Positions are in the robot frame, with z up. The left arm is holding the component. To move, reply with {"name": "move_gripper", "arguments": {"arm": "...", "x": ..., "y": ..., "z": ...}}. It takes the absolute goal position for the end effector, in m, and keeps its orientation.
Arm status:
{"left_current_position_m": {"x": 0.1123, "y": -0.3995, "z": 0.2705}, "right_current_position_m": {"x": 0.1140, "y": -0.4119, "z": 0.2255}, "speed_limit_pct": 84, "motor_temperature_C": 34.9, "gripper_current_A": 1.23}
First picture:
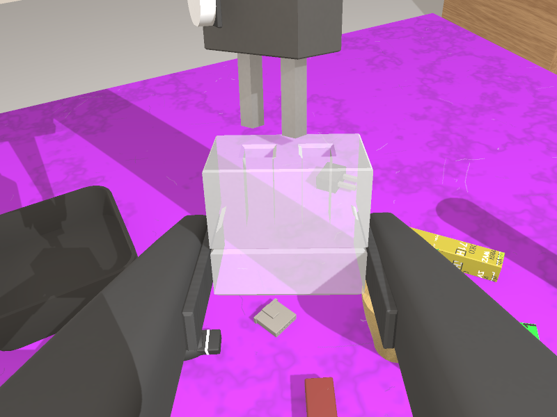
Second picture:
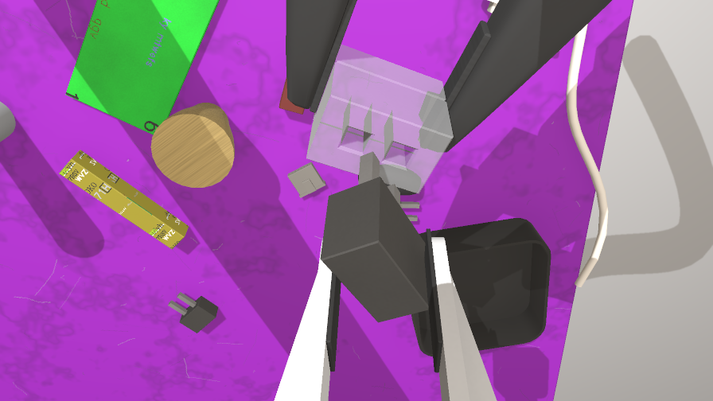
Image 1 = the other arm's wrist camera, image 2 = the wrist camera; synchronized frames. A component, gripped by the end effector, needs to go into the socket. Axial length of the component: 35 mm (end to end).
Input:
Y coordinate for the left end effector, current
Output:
-0.3995 m
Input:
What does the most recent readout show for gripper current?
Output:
1.23 A
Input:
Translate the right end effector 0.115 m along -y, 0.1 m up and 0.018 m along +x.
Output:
{"name": "move_gripper", "arguments": {"arm": "right", "x": 0.1320, "y": -0.5269, "z": 0.3255}}
